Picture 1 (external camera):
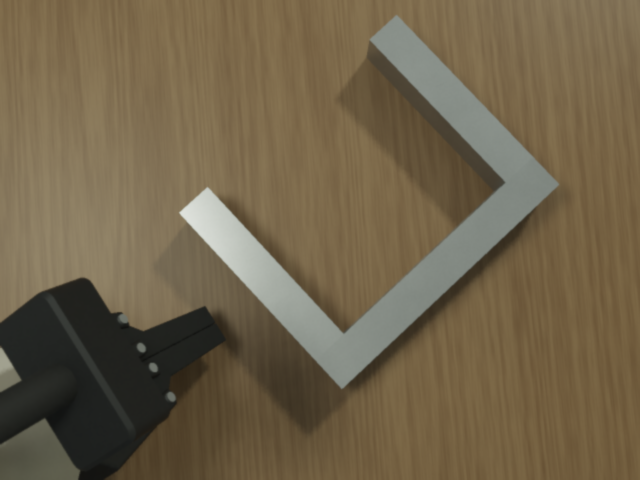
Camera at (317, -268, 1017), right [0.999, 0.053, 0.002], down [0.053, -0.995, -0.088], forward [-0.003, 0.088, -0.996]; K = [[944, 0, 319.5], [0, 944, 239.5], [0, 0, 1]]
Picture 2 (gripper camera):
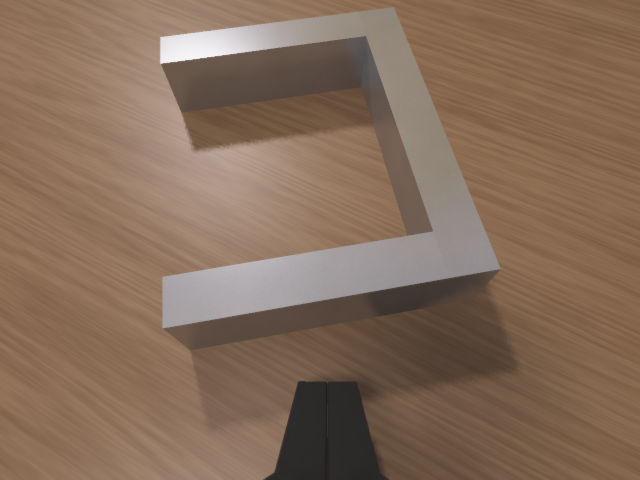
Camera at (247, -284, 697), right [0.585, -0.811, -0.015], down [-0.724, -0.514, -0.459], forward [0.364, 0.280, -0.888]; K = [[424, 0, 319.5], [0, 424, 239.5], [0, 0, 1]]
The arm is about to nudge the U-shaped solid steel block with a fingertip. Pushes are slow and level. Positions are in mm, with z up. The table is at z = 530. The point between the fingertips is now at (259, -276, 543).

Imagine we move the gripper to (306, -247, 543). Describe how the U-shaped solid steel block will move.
It slides along with almost no turn.
